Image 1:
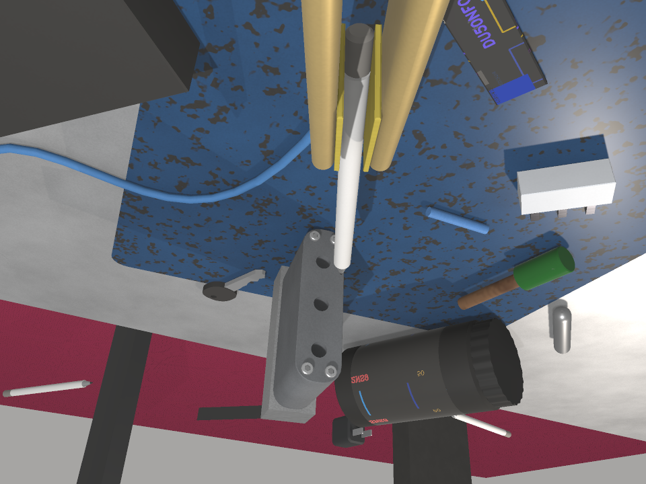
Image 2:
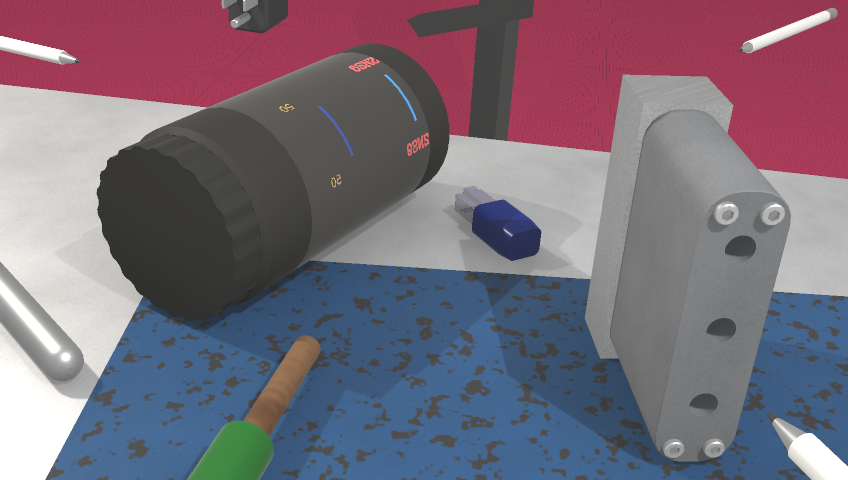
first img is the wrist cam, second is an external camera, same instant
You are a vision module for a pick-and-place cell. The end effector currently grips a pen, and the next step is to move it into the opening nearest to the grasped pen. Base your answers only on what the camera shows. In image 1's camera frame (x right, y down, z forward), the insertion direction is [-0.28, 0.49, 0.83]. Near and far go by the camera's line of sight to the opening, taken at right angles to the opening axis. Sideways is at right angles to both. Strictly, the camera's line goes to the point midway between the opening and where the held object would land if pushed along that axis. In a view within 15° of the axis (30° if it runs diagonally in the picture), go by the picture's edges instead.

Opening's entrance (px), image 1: [321, 303]
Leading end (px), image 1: [341, 274]
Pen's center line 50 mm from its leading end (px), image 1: [346, 210]
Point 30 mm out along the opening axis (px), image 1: [340, 276]
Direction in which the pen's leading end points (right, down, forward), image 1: [-0.01, 0.51, 0.86]
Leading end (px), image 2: [768, 413]
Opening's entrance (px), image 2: [721, 330]
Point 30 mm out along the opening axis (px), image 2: [766, 407]
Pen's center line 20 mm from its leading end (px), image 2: [829, 473]
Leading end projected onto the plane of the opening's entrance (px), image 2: [720, 332]
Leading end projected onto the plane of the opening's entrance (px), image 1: [321, 302]
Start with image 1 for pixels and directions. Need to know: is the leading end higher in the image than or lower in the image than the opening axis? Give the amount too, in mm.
Higher, 0.6 mm
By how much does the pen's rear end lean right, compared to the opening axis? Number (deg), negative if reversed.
-16
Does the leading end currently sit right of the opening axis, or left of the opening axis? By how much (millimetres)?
Right, 0.1 mm
